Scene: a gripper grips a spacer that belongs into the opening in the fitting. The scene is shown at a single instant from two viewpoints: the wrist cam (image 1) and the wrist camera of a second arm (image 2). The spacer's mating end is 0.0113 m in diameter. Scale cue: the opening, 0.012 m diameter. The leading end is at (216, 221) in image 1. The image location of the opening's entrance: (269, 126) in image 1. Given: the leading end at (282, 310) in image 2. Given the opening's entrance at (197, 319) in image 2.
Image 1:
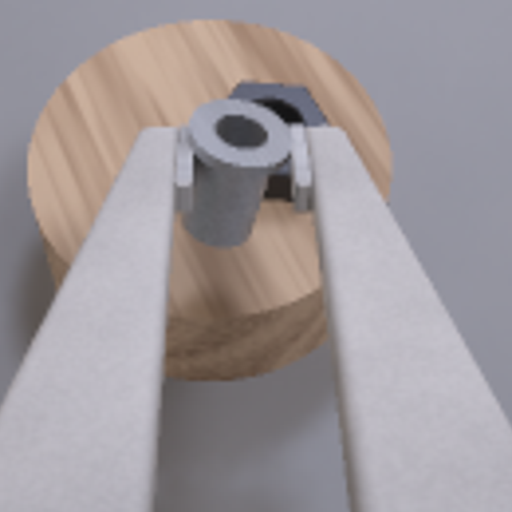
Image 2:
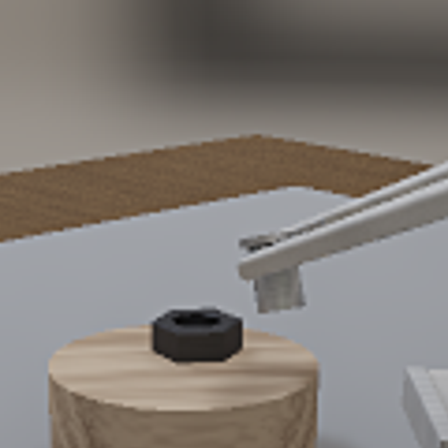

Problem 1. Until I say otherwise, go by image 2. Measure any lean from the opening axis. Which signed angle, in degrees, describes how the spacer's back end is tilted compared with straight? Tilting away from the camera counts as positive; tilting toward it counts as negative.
+16°
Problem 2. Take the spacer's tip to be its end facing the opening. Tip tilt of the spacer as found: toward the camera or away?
As found, the tip is tilted 16° toward the camera.
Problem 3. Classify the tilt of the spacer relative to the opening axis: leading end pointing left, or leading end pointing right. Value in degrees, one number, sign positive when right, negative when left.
10
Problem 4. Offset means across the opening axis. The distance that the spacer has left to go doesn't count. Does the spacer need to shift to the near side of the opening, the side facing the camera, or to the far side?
far
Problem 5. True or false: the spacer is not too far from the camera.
True
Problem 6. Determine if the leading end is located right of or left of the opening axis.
Right
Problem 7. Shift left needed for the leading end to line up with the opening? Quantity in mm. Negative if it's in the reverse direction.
21
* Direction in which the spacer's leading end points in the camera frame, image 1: [-0.20, 0.80, 0.56]
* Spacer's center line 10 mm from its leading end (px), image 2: (275, 268)
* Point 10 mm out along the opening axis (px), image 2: (197, 281)
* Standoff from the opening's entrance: 7 mm
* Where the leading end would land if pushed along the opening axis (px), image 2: (281, 339)
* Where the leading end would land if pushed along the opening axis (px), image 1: (217, 246)
